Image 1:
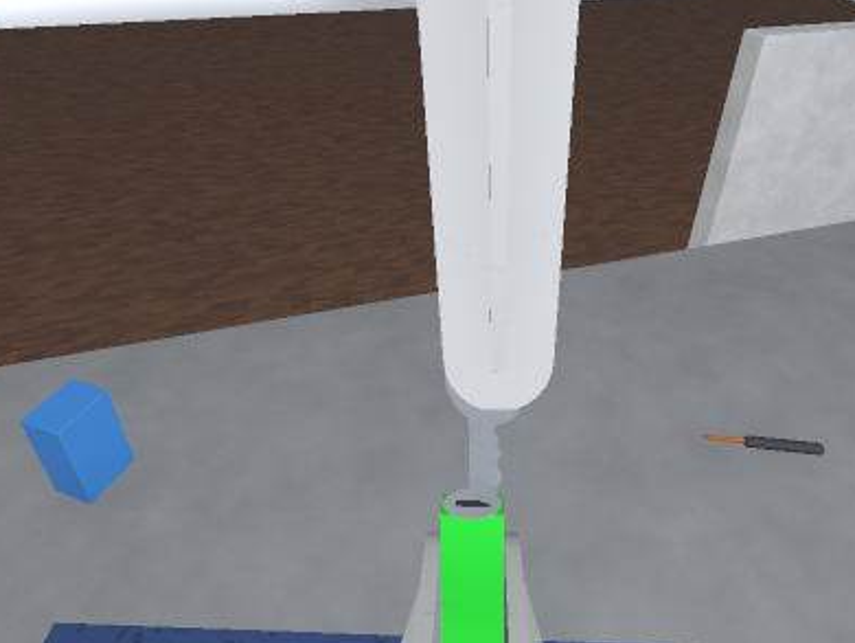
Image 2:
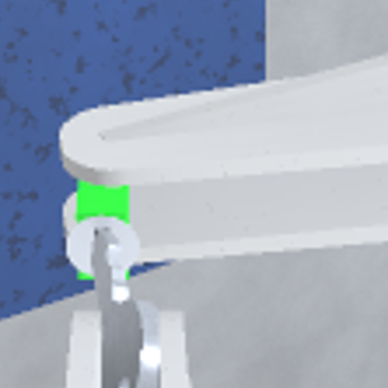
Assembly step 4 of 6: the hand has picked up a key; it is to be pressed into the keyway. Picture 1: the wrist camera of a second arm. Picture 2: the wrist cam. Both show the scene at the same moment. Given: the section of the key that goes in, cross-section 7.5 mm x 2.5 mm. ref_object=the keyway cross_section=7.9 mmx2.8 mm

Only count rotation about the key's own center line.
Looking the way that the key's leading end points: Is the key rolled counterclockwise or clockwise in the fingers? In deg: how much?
23° clockwise
